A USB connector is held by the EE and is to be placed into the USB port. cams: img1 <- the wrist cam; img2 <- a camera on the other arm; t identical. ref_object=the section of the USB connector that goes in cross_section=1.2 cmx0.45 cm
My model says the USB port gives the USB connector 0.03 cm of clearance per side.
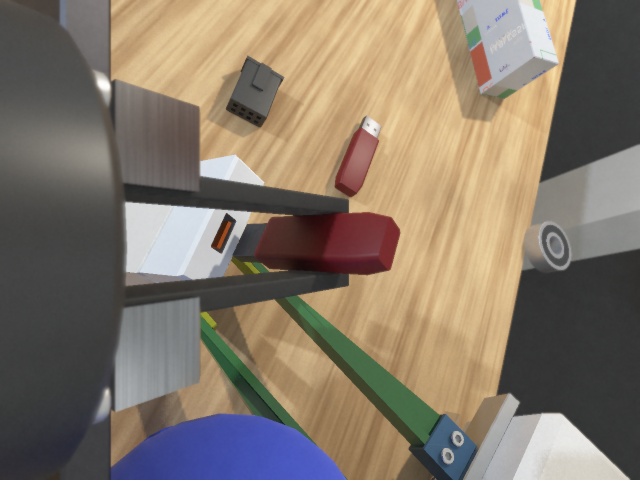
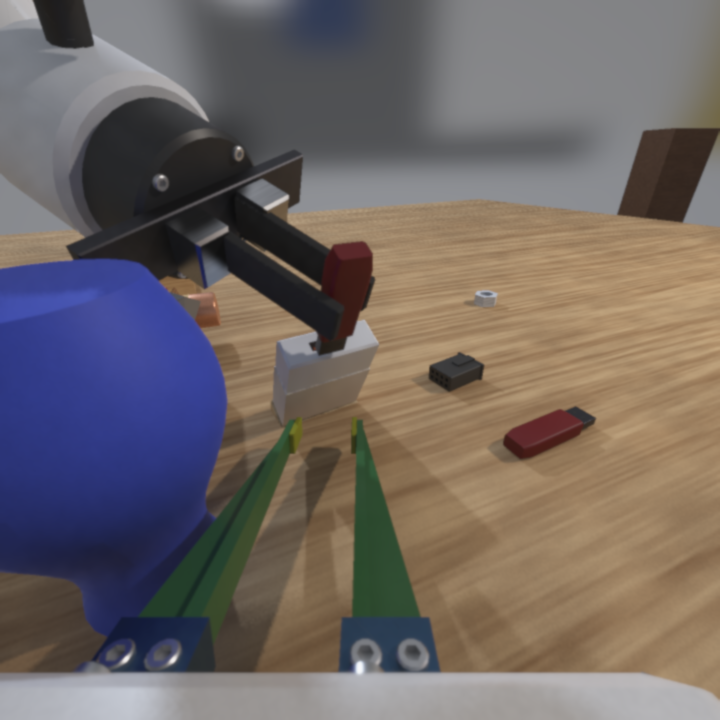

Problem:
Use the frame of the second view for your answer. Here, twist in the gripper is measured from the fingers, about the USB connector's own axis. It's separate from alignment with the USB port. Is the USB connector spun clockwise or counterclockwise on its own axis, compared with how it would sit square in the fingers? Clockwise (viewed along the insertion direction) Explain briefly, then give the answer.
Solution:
Across its tip, its midline runs from [316, 352] to [342, 346]
Square in the fingers, that would run from [321, 357] to [337, 341]
So it's rolled about 31° clockwise
Final answer: Clockwise
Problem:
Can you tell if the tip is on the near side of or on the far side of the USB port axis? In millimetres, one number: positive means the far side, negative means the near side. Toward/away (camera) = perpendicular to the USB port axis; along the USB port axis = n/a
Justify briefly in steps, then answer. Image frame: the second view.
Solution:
The second view: tip at [329, 349], USB port at [323, 343]
The first view: tip at [243, 242], USB port at [224, 233]
Let g be the gap along the axis, d the offset away from the second view's camera, and s the offset to the right in the second view
s ≈ 3.2 mm
In the second view it looks -1.7 mm out along the axis: 0.61 g + 0.79 d - 0.01 s = -1.7
In the first view it looks 6.2 mm out along the axis: 0.64 g - 0.33 d + 0.7 s = 6.2
Solving: g = 3.6 mm, d = -4.9 mm
Final answer: -4.9
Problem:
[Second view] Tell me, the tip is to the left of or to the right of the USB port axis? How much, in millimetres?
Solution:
Right, 3.2 mm
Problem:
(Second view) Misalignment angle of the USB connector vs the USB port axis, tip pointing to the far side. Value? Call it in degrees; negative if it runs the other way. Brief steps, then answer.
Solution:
If it were straight, the USB connector would be seen about 37° from end-on
It's seen about 38° from end-on
Its rear end leans 38 - 37 = 1° to the far side, so its tip points to the near side
Final answer: -1
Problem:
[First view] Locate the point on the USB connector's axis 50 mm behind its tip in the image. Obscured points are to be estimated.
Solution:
[381, 243]
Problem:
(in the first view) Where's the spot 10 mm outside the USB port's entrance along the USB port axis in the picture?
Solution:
[245, 233]
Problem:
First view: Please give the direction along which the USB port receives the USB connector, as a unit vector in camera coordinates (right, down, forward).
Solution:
[-0.81, -0.01, 0.59]
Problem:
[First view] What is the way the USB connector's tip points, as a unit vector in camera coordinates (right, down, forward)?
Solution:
[-0.80, 0.00, 0.60]
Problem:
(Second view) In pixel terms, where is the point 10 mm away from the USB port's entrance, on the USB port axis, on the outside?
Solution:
[326, 329]
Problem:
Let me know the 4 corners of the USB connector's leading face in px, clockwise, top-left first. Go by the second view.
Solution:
[314, 348], [340, 342], [344, 350], [318, 356]
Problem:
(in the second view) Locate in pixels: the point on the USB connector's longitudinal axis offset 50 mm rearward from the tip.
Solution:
[351, 255]
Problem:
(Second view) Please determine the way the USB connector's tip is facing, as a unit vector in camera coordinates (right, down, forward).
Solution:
[-0.21, 0.55, 0.81]
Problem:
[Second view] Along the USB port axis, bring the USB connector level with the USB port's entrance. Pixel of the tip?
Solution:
[328, 354]
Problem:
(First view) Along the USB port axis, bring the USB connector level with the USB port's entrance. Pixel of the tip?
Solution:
[236, 242]
